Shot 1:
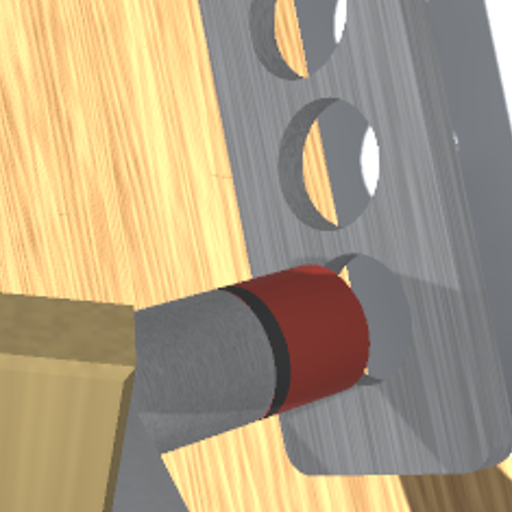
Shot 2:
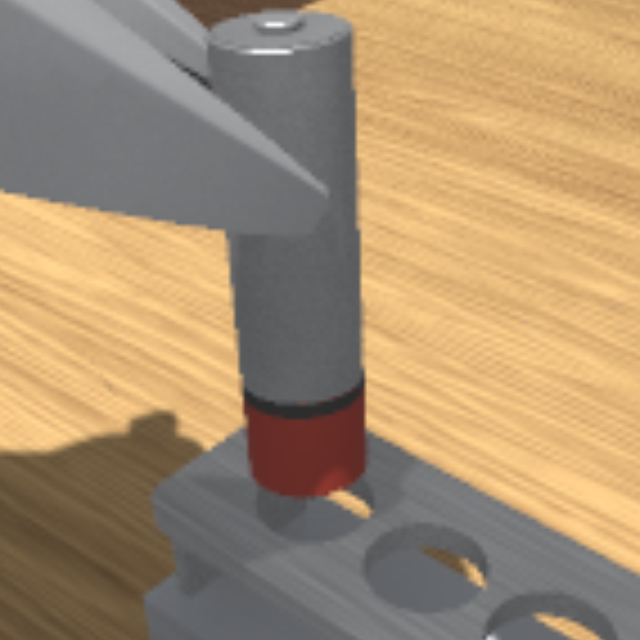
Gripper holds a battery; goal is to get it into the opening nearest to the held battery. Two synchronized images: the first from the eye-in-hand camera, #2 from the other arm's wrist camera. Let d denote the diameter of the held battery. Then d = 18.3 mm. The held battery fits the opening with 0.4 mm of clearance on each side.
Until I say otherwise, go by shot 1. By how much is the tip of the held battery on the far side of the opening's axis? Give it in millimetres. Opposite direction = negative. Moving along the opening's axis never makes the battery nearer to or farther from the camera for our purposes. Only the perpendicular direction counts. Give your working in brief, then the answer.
Shot 1: leading end at (321, 328), opening at (356, 319)
Shot 2: leading end at (308, 465), opening at (314, 501)
Let g be the gap along the axis, d the offset away from shot 1's camera, and s the offset downward in shot 1
s ≈ 0.3 mm
In shot 1 it looks 4.7 mm out along the axis: 0.67 g + 0.74 d = 4.7
In shot 2 it looks -0.7 mm across the axis (right is positive): 0.7 d - 0.72 s = -0.7
Solving: g = 7.8 mm, d = -0.7 mm
Answer: -0.7
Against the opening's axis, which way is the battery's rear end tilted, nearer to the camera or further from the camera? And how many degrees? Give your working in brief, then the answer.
Leading end at (321, 328)
30 mm back along its center line: (144, 383)
If it were straight, that would be at (149, 358)
The difference has a component of 10.6 px further from the camera
At about 4.78 px/mm, that's 10.6 / 4.78 = 2.2 mm
Its rear end leans asin(2.2 / 30) = 4° that way, so its leading end points nearer to the camera
Answer: further, 4 degrees
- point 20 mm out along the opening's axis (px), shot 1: (251, 338)
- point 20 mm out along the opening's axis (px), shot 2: (310, 402)
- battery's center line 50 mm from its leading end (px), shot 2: (287, 147)
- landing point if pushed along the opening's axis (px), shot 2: (310, 502)
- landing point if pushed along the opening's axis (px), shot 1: (360, 321)
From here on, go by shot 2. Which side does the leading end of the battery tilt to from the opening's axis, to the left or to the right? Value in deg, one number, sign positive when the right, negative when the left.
+1
